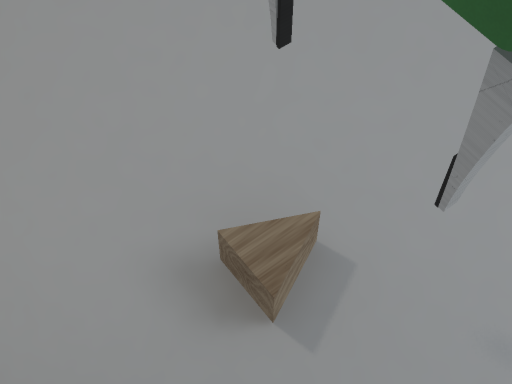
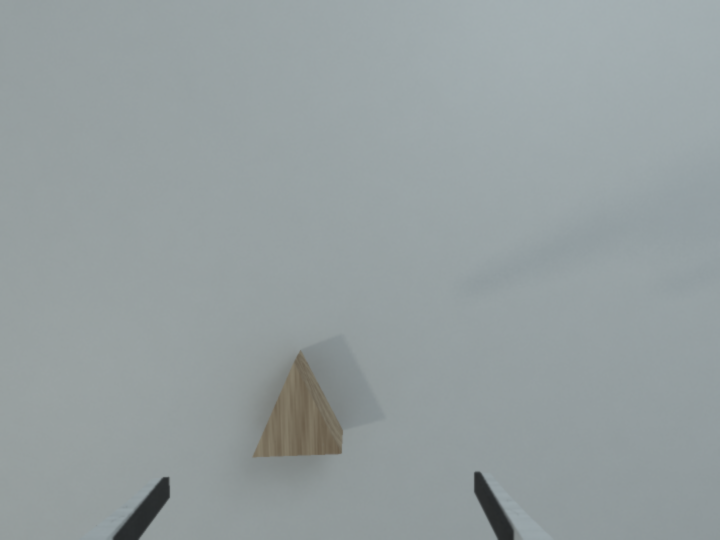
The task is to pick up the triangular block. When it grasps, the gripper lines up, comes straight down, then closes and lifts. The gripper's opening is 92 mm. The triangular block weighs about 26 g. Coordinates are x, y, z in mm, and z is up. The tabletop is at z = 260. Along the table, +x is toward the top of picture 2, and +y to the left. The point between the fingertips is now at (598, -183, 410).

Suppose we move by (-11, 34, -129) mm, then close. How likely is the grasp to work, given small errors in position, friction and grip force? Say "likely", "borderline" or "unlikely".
borderline

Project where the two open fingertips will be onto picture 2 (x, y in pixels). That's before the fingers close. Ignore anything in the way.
(196, 394) and (357, 392)

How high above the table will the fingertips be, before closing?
20 mm

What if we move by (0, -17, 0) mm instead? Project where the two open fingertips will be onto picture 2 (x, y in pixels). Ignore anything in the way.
(227, 486) and (529, 481)

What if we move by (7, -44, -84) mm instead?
(330, 385) and (522, 382)
